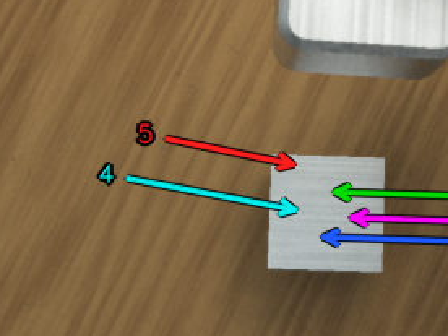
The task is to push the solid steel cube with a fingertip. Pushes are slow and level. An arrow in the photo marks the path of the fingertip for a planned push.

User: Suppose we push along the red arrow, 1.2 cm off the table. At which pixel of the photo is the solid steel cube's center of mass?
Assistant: [325, 216]

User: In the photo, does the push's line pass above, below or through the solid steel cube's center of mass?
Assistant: Above it

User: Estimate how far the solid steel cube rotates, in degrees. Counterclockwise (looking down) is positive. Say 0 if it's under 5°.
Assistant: -47
